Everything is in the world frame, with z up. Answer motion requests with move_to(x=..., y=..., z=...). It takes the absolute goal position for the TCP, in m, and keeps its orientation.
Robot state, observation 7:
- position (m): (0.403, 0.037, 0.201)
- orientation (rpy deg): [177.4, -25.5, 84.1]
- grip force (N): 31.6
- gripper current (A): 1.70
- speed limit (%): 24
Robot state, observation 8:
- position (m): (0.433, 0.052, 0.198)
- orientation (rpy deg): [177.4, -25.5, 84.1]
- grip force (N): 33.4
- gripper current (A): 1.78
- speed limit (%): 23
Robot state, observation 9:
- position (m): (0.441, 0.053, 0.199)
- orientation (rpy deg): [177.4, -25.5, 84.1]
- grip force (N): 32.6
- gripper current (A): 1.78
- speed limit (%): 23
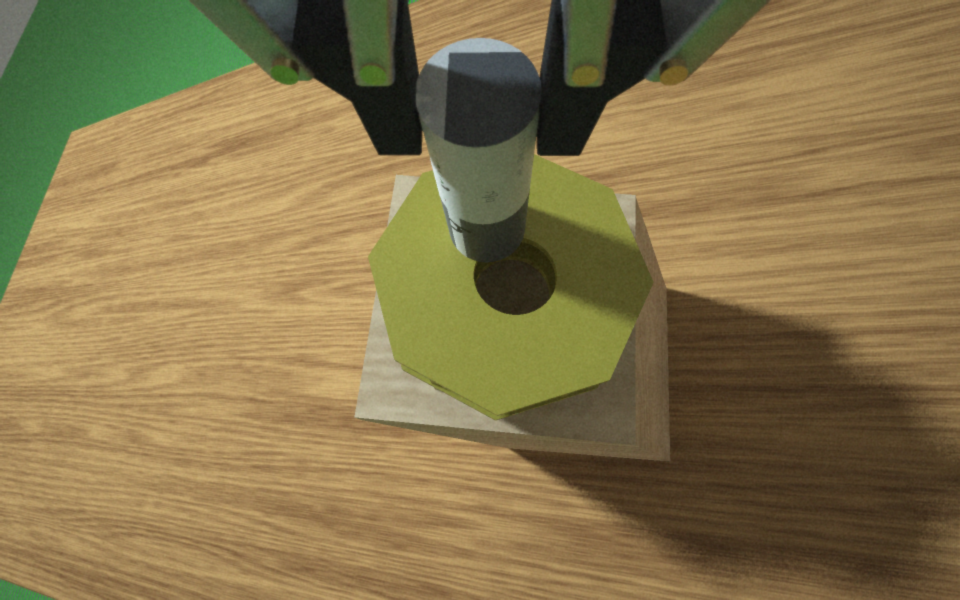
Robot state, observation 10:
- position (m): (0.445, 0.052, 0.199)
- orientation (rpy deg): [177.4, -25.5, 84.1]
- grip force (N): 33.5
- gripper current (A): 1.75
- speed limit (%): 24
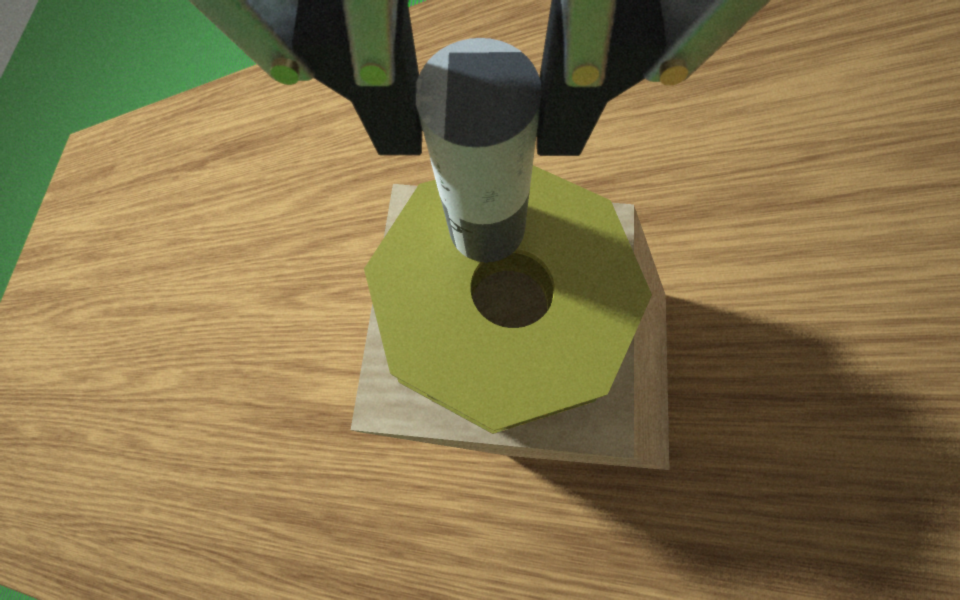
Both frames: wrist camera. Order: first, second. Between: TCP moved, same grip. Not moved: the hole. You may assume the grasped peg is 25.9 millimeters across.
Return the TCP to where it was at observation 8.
move_to(x=0.433, y=0.052, z=0.198)

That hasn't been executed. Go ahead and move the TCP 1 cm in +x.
move_to(x=0.455, y=0.052, z=0.199)
